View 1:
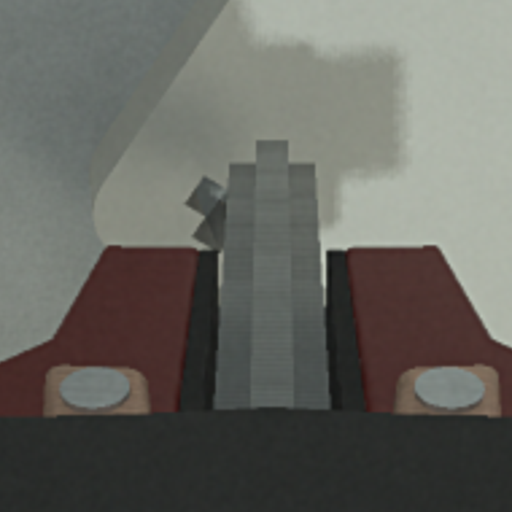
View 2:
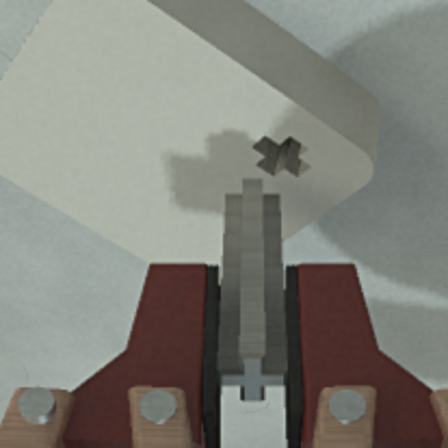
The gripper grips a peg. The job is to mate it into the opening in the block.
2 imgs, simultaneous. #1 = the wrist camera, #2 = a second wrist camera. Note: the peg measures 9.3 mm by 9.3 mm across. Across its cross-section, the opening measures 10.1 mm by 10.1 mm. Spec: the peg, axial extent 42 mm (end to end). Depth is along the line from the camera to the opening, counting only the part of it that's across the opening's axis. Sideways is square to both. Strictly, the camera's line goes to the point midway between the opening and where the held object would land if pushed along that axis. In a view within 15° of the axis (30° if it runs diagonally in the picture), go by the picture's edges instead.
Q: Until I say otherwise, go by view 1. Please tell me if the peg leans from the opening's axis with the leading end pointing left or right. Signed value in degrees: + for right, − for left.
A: 16
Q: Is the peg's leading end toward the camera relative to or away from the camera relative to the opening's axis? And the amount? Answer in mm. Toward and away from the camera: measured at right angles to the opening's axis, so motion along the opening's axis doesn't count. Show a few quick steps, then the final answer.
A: View 1: leading end at [272, 172], opening at [229, 211]
View 2: leading end at [252, 199], opening at [281, 156]
Let g be the gap along the axis, d the offset away from view 1's camera, and s the offset to the right in view 1
s ≈ 6.3 mm
In view 1 it looks -2.0 mm out along the axis: 0.39 g + 0.92 d - 0.06 s = -2.0
In view 2 it looks 8.3 mm out along the axis: 0.73 g - 0.57 d + 0.38 s = 8.3
Solving: g = 5.0 mm, d = -3.9 mm
Final answer: toward, 3.9 mm
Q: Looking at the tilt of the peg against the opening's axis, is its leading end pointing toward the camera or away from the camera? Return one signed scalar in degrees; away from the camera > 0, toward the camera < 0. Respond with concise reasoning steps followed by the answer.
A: Leading end at [272, 172]
30 mm back along its center line: [272, 361]
If it were straight, that would be at [343, 287]
The difference has a component of 41.5 px away from the camera
At about 9.96 px/mm, that's 41.5 / 9.96 = 4.2 mm
Its rear end leans asin(4.2 / 30) = 8° that way, so its leading end points toward the camera
Final answer: -8
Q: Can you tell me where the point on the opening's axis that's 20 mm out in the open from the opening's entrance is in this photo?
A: [262, 283]
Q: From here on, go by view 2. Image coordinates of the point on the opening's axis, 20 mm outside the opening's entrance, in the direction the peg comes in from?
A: [258, 247]
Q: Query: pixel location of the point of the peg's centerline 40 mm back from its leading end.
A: [252, 367]
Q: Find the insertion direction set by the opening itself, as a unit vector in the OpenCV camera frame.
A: [0.15, -0.73, 0.66]
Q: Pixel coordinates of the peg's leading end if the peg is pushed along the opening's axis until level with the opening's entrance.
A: [258, 178]
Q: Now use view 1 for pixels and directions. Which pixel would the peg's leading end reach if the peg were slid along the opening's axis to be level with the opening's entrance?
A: [263, 158]
